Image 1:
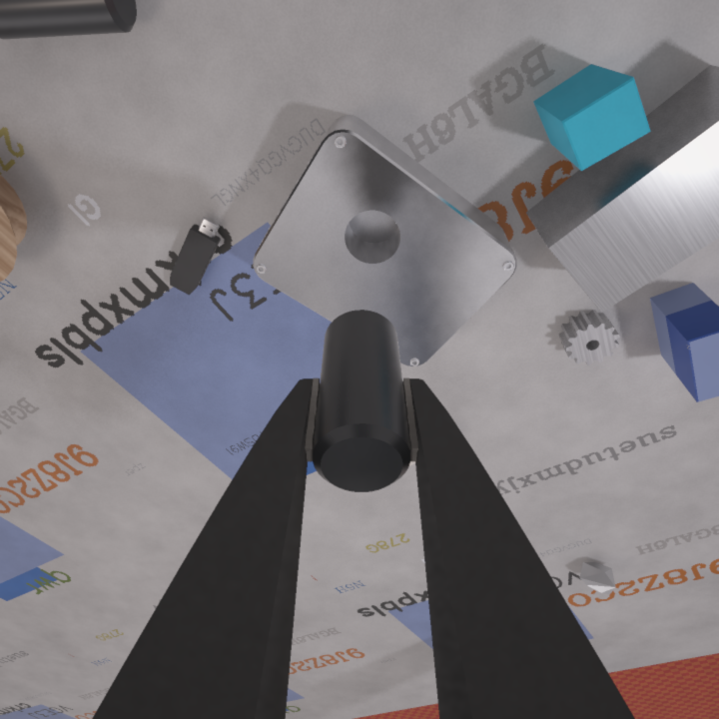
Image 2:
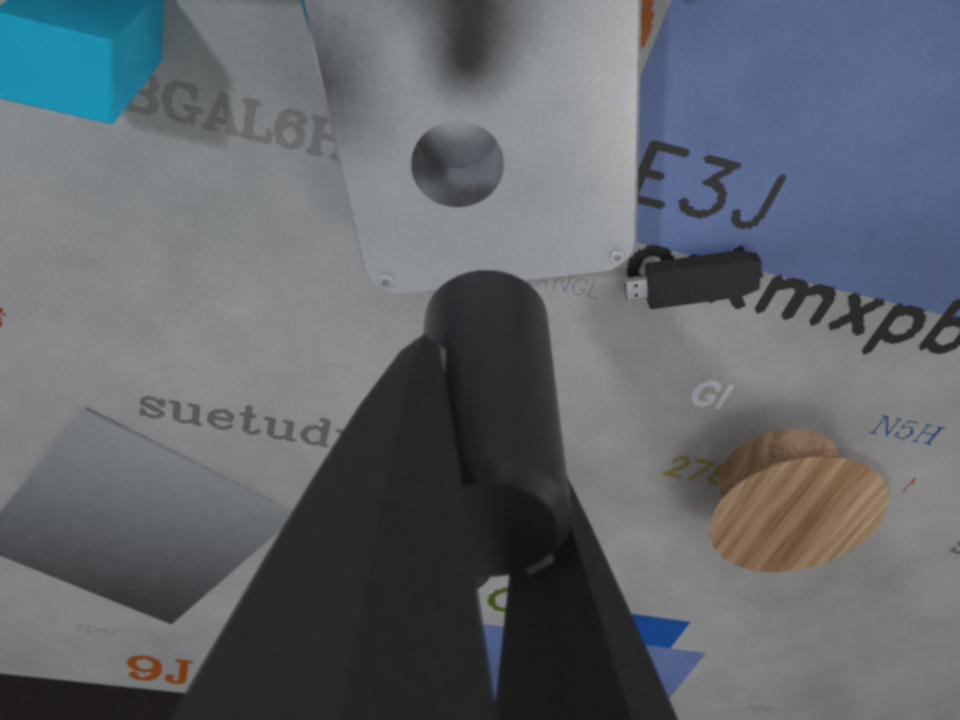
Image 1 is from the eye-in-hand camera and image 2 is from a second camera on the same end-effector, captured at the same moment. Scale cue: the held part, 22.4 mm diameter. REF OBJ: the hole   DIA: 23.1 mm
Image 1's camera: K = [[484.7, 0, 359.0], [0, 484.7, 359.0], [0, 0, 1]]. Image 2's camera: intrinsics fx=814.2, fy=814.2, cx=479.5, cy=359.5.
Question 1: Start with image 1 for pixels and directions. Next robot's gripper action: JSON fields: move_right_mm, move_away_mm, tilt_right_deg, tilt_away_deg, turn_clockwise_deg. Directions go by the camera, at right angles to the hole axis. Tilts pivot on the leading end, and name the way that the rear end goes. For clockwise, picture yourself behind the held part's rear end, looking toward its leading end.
{"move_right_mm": 0.7, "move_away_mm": -4.8, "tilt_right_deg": -3, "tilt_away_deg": 0, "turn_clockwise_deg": 0}
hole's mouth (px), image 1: (372, 237)
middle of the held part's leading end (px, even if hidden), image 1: (361, 337)
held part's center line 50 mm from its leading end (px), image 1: (361, 462)
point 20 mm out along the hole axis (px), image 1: (370, 258)
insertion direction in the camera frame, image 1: [0.06, -0.59, 0.80]
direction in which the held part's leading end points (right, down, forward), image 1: [0.00, -0.59, 0.80]
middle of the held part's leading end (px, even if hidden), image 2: (486, 317)
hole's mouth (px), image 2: (457, 165)
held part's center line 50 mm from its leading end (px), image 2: (488, 525)
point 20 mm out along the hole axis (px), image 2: (458, 204)
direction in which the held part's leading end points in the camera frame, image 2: [0.00, -0.59, 0.80]
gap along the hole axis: 67.1 mm
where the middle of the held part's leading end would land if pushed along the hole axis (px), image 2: (474, 156)
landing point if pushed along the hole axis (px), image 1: (369, 248)
